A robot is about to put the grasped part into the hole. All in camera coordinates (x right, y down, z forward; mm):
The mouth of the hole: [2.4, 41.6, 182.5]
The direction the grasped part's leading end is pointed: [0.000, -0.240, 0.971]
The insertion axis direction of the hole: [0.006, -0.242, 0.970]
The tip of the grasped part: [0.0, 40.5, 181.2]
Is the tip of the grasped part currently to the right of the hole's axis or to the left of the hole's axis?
Left
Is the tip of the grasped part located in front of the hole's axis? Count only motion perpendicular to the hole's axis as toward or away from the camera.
Yes
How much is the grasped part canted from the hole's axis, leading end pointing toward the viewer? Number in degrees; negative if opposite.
0
